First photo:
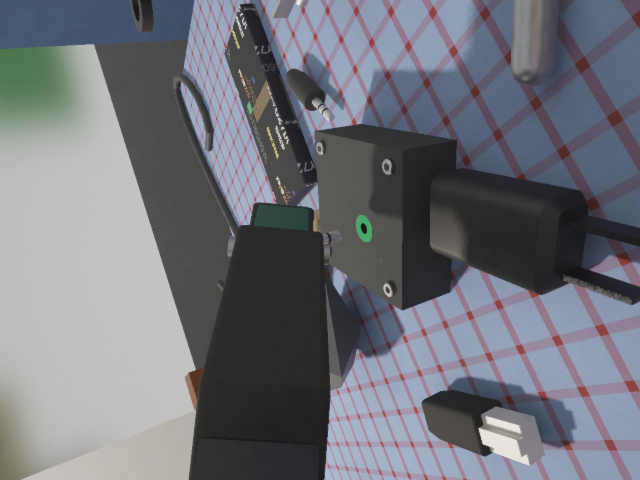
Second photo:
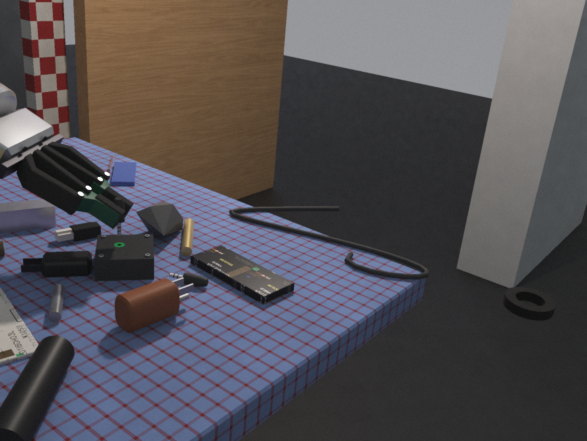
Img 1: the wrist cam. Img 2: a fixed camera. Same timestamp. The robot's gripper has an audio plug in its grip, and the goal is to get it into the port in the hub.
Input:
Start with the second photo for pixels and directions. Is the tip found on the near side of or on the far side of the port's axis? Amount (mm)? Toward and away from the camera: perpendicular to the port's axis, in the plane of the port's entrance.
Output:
0.0 mm
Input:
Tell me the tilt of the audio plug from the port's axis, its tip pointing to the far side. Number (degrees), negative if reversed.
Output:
0.1
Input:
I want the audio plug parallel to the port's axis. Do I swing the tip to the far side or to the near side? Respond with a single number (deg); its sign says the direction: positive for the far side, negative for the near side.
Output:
-0.1
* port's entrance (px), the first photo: (364, 228)
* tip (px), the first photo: (339, 234)
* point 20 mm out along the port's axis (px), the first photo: (311, 242)
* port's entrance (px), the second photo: (119, 244)
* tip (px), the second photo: (119, 235)
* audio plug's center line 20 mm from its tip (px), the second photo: (118, 214)
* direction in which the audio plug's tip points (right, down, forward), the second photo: [-0.09, 0.92, 0.39]
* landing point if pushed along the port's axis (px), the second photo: (119, 244)
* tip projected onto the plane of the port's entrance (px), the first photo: (363, 228)
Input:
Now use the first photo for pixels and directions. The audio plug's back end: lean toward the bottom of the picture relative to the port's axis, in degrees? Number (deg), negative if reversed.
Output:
-0.1
